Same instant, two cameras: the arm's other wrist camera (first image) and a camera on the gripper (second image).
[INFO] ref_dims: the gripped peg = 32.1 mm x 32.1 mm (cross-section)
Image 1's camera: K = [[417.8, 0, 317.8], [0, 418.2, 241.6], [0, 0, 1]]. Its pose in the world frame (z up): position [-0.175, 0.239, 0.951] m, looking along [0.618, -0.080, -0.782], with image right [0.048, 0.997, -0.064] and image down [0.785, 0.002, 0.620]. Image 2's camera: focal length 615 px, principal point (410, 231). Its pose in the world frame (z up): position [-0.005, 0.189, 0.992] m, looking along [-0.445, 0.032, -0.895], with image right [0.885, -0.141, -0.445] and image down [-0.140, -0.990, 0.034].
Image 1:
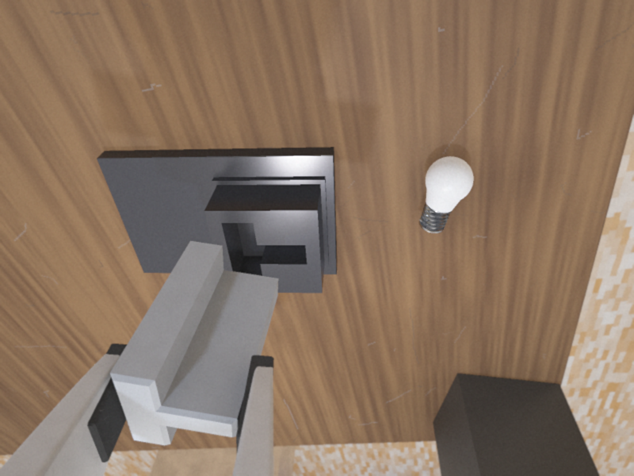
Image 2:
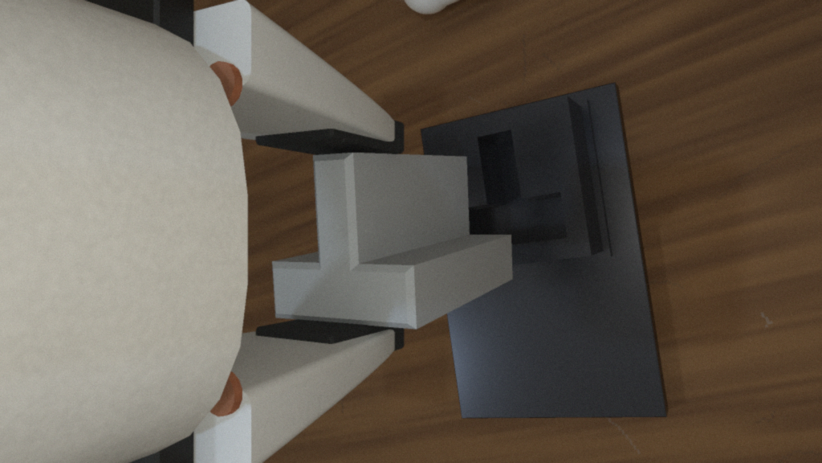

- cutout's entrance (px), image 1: (267, 254)
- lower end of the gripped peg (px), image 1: (236, 278)
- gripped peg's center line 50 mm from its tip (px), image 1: (188, 396)
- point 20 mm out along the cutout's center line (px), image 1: (259, 287)
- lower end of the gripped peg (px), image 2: (454, 217)
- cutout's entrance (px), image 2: (502, 189)
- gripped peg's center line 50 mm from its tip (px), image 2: (355, 236)
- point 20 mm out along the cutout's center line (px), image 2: (479, 187)
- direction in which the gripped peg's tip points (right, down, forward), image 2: [0.46, -0.09, 0.88]
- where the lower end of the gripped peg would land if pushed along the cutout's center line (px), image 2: (483, 216)
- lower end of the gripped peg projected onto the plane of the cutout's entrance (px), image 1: (248, 241)
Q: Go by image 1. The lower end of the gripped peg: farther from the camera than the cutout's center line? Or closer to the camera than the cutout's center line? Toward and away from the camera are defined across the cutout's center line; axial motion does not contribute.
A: closer
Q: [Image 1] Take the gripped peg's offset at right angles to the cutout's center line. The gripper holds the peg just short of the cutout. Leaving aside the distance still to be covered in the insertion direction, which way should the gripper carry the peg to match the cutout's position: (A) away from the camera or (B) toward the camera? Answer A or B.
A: A
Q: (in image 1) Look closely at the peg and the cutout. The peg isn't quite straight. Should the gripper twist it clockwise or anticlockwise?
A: anticlockwise
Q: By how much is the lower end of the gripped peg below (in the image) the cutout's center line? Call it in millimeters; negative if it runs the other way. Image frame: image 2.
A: 8.3
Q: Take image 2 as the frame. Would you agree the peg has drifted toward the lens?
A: No
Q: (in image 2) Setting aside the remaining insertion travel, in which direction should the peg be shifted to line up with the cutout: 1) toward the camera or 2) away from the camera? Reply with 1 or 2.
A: 1
